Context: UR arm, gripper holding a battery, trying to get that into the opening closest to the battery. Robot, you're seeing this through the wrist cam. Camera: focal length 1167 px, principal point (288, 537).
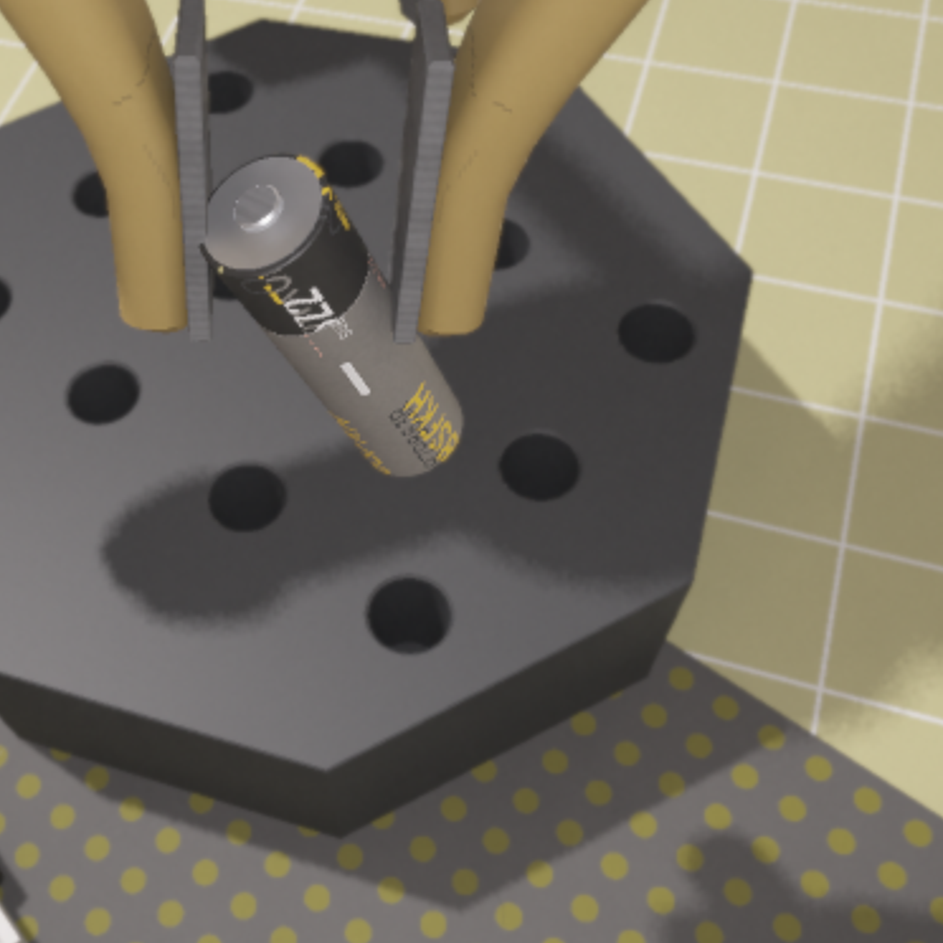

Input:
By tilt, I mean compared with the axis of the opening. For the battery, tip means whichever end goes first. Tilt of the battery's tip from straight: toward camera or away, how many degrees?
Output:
Away, 7°
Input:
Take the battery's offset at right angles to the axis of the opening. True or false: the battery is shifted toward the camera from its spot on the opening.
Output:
True
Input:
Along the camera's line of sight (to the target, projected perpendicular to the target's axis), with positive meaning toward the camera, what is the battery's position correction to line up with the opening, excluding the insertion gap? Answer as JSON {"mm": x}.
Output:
{"mm": -1.7}
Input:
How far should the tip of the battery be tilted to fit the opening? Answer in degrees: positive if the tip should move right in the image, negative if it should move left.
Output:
-17°
